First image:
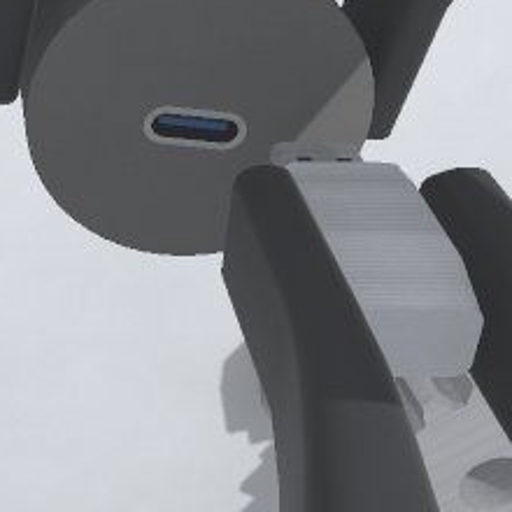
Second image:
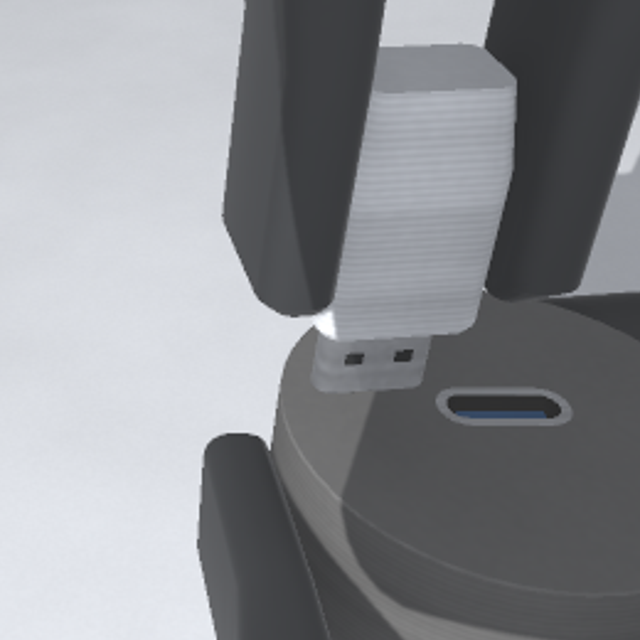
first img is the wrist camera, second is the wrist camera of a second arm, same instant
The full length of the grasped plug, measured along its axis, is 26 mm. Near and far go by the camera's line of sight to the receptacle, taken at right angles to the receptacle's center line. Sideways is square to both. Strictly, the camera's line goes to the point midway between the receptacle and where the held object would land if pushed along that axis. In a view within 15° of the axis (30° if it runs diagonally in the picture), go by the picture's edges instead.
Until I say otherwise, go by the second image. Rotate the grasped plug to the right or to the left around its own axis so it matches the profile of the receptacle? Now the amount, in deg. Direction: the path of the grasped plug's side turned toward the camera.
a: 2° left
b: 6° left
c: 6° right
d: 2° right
b
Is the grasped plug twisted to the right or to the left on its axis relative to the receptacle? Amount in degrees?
Right, 6°
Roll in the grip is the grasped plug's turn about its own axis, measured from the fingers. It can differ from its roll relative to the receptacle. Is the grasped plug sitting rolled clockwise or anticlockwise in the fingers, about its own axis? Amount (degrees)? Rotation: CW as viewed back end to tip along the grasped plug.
0°
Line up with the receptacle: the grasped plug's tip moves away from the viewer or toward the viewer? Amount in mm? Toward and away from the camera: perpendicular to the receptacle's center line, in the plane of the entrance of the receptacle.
Away, 5 mm
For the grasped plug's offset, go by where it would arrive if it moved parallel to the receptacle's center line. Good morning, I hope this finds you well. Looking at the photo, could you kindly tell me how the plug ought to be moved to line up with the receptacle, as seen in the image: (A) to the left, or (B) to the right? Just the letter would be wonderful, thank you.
B
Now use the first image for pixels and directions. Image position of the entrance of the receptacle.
(195, 128)
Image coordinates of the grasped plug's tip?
(312, 152)
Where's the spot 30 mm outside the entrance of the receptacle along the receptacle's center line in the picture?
(277, 349)
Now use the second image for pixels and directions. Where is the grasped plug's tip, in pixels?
(365, 382)
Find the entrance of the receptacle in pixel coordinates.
(503, 406)
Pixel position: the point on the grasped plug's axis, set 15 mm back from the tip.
(399, 210)
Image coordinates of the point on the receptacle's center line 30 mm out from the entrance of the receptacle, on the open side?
(606, 37)
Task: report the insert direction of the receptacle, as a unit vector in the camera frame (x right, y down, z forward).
[0.00, 0.84, 0.54]
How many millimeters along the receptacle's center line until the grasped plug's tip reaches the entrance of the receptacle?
3 mm
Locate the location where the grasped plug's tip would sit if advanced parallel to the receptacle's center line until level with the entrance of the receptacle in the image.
(360, 408)
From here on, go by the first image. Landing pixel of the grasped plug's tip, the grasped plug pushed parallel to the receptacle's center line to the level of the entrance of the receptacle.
(304, 137)
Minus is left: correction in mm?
-9 mm
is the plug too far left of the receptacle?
no
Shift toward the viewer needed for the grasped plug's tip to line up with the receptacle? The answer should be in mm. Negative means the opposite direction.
+6
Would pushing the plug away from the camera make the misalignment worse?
Yes
